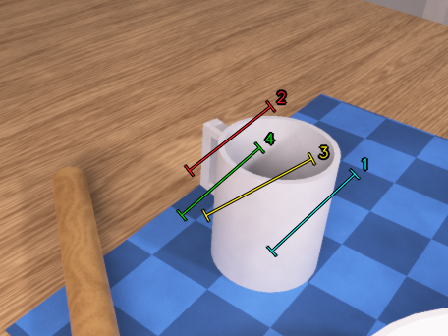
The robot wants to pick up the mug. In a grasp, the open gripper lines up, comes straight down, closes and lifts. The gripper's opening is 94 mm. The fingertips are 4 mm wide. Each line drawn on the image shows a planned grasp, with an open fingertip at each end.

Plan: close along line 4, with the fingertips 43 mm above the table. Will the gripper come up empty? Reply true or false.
false
